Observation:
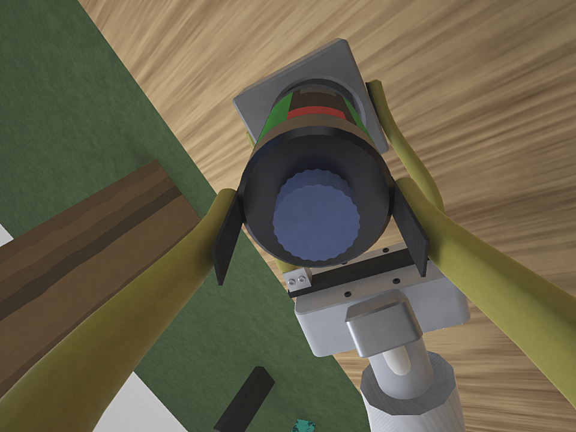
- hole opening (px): (316, 126)
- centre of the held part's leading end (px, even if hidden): (312, 131)
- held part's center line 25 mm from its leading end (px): (312, 144)
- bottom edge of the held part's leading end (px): (311, 171)
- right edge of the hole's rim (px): (362, 127)
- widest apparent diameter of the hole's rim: 91 px
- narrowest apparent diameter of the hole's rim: 89 px
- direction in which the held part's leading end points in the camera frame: [0.05, -0.45, 0.89]
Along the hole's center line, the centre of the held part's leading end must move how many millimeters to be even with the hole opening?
Unclear from nearly end-on: about 6 to 29 mm. A side view would help.
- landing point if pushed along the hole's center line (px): (312, 126)
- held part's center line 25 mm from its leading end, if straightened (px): (313, 144)
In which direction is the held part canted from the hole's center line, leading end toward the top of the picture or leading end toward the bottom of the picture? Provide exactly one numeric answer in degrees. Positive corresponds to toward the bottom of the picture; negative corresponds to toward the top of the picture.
0
